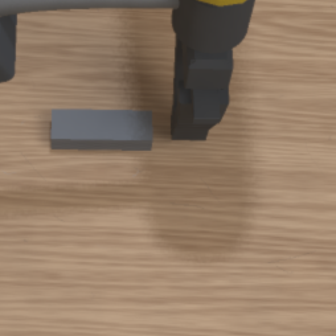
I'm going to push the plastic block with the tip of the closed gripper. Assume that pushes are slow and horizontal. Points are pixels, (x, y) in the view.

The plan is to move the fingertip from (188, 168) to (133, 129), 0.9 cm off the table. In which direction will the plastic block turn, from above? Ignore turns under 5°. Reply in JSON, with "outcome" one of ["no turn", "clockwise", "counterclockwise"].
{"outcome": "counterclockwise"}
